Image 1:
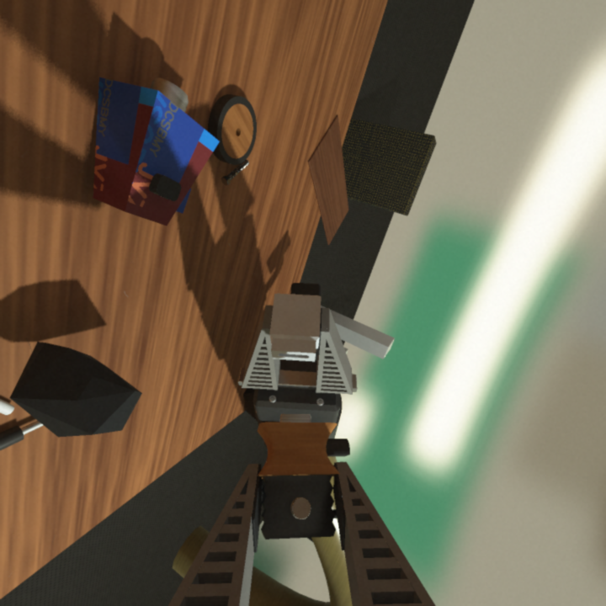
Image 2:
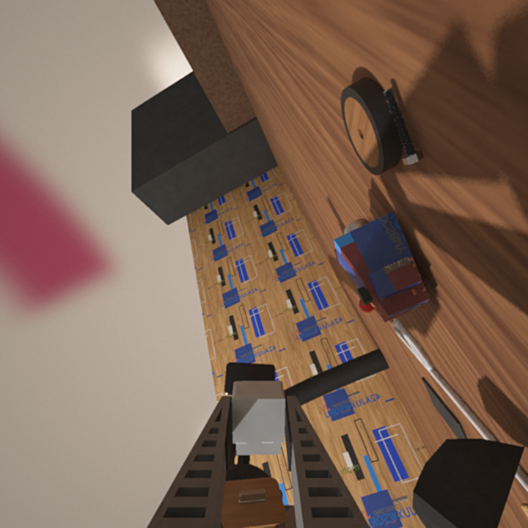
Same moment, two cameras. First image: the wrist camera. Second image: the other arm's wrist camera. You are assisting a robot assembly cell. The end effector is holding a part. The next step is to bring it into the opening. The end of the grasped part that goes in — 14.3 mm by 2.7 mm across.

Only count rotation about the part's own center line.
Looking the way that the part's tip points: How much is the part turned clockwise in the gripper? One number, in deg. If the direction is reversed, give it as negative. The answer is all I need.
9
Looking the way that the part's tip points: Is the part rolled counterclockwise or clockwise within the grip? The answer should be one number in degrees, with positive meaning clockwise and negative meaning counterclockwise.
9
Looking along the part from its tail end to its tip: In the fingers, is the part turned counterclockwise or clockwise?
Clockwise
